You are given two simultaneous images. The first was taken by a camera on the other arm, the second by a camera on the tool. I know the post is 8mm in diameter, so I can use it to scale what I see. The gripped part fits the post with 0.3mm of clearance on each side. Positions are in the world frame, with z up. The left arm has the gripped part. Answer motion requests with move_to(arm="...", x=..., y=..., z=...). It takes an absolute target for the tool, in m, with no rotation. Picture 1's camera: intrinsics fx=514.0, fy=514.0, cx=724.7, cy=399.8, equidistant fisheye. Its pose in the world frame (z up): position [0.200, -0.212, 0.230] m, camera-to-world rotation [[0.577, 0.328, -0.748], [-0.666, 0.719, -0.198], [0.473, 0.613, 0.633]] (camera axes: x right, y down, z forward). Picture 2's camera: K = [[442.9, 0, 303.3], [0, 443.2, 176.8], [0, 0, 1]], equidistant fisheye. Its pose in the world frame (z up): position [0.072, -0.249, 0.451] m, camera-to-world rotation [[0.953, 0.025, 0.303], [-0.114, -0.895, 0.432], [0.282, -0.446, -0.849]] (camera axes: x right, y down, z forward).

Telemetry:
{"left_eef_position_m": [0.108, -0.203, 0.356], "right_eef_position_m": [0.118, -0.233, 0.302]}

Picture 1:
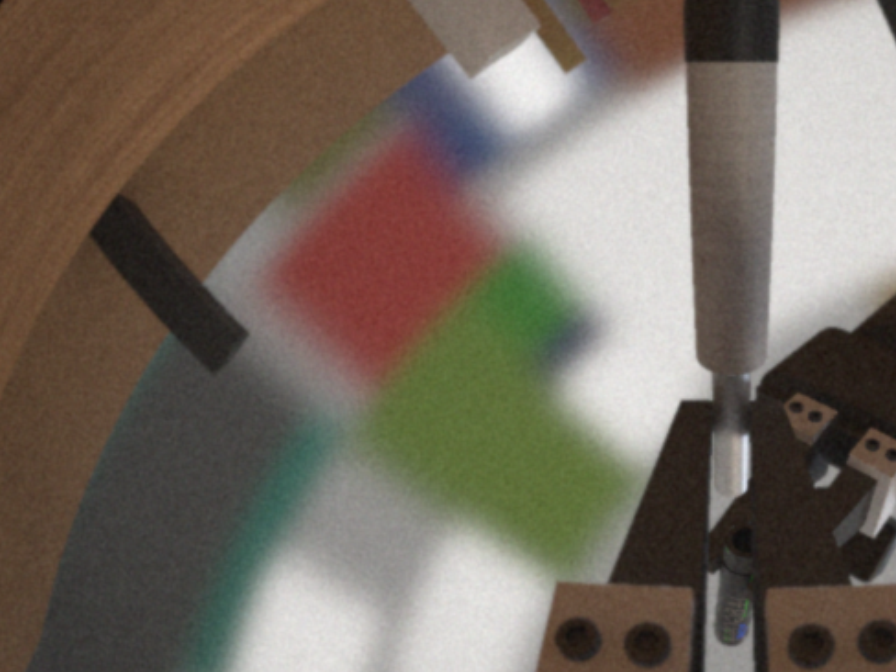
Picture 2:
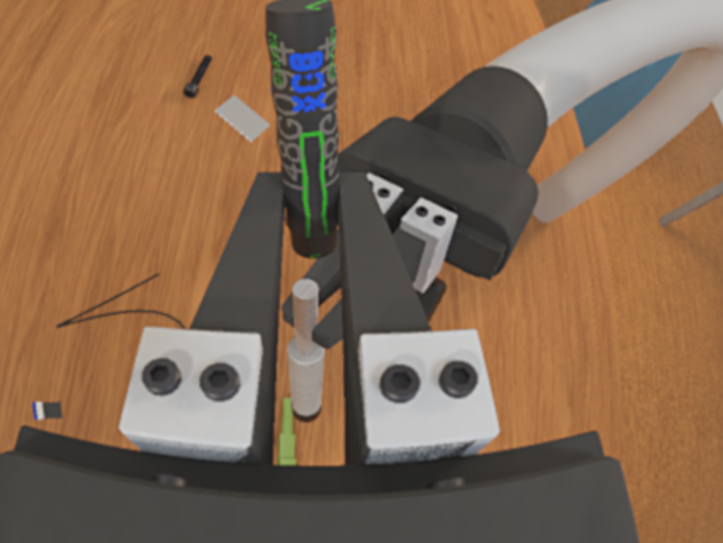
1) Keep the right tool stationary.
move_to(arm="right", x=0.118, y=-0.233, z=0.302)
